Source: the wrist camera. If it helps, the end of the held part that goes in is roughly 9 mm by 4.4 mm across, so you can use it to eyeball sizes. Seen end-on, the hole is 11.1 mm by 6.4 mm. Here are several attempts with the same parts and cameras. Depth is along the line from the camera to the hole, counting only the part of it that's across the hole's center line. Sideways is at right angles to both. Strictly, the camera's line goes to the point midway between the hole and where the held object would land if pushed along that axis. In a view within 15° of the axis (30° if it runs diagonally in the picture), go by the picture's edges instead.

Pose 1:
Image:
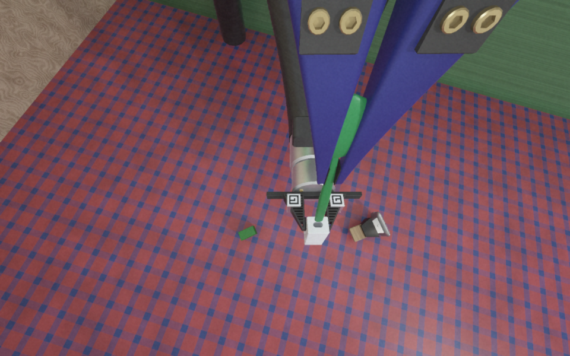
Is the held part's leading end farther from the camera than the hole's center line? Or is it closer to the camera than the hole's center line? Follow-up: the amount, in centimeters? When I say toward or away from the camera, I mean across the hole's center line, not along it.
farther, 0.07 cm

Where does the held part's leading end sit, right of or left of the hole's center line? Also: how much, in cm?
left, 0.13 cm
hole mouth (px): (318, 224)

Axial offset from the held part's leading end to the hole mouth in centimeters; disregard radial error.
Unclear at this size: probably 0.00 to 1.40 cm. A closer look would settle it.

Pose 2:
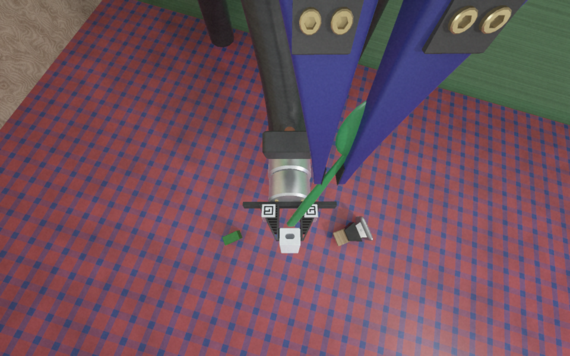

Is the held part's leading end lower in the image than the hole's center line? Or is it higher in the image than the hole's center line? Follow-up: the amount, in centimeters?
higher, 0.55 cm

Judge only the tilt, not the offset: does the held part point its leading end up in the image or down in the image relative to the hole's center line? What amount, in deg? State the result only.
down, 5 degrees

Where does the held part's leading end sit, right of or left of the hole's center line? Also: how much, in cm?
left, 0.02 cm
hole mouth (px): (289, 236)

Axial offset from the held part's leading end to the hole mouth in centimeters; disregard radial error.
Unclear from nearly end-on: probably 0.50 to 2.90 cm. A look from the side would settle it.

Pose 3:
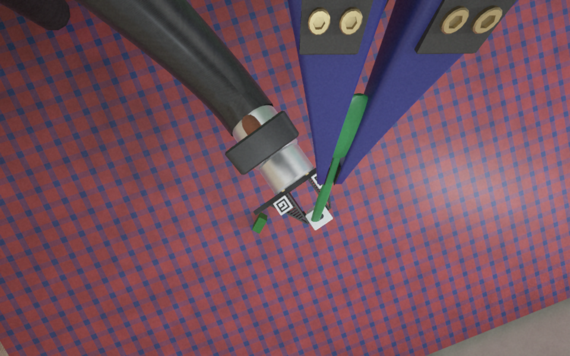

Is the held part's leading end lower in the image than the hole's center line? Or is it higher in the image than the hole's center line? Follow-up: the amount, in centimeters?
lower, 0.38 cm

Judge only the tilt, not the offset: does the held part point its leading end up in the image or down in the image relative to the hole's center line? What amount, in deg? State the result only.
down, 27 degrees

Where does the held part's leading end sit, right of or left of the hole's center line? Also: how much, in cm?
left, 0.47 cm
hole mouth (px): (319, 217)

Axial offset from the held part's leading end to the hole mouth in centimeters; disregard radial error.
Unclear from nearly end-on: probably 0.00 to 0.50 cm. A look from the side would settle it.

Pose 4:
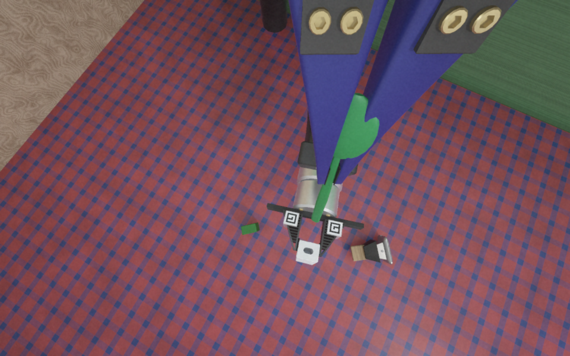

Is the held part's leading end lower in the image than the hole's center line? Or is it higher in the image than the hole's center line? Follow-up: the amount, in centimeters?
higher, 2.84 cm

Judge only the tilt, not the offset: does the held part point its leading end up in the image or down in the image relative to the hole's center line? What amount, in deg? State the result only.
down, 5 degrees

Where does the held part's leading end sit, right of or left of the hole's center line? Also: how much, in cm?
right, 0.67 cm
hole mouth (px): (308, 250)

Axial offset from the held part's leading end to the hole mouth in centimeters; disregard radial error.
Unclear from nearly end-on: probably 0.10 to 2.50 cm. A look from the side would settle it.

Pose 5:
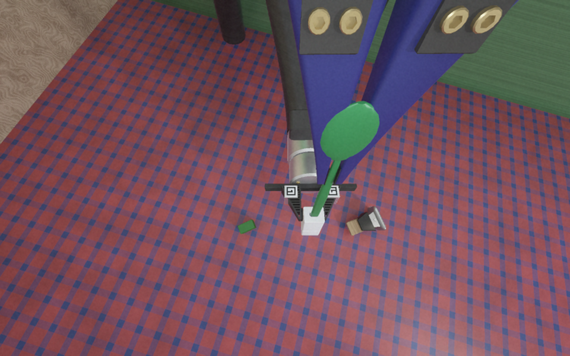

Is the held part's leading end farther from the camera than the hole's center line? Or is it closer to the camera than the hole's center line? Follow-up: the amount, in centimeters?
closer, 0.63 cm

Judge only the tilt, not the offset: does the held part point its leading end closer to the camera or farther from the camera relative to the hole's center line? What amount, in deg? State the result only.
farther, 4 degrees
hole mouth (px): (313, 214)

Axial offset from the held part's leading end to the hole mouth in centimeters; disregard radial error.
Unclear at this size: probably 0.00 to 1.70 cm. A closer look would settle it.

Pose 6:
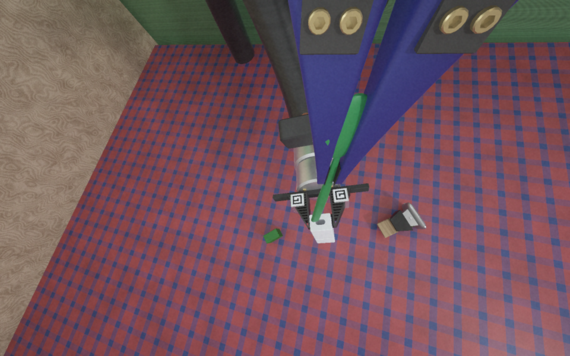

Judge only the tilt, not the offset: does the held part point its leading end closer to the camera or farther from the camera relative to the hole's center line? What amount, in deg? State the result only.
farther, 5 degrees

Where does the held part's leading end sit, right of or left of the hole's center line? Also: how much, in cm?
left, 0.52 cm
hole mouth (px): (320, 222)

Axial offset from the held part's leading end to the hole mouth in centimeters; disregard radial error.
Unclear at this size: probably 0.00 to 1.30 cm. A closer look would settle it.

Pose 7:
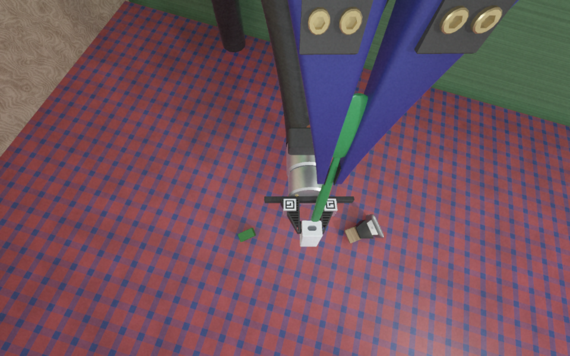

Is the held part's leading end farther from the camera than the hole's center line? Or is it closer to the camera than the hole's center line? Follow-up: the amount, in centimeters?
0.00 cm

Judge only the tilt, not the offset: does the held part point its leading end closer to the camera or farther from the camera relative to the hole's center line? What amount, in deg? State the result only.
0 degrees

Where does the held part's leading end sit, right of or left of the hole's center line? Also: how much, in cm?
0.00 cm
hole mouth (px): (312, 228)

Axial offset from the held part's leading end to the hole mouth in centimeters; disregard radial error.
Unclear at this size: probably 0.60 to 3.20 cm. A closer look would settle it.

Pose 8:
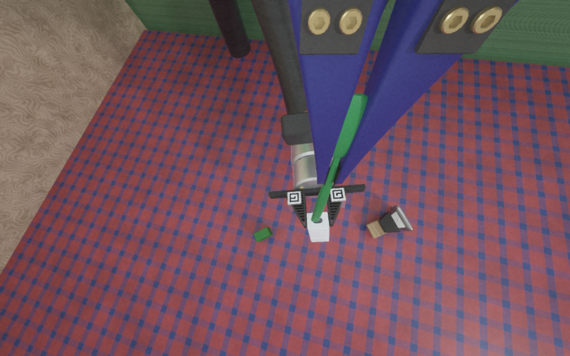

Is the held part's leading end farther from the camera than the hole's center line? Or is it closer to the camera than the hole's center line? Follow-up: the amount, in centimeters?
closer, 0.23 cm

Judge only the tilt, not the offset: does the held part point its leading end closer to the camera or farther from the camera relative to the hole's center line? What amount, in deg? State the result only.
farther, 1 degree

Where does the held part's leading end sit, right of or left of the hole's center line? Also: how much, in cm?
left, 0.32 cm
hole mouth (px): (317, 220)

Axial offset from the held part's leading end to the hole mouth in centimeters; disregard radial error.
Unclear at this size: probably 0.00 to 1.10 cm. A closer look would settle it.
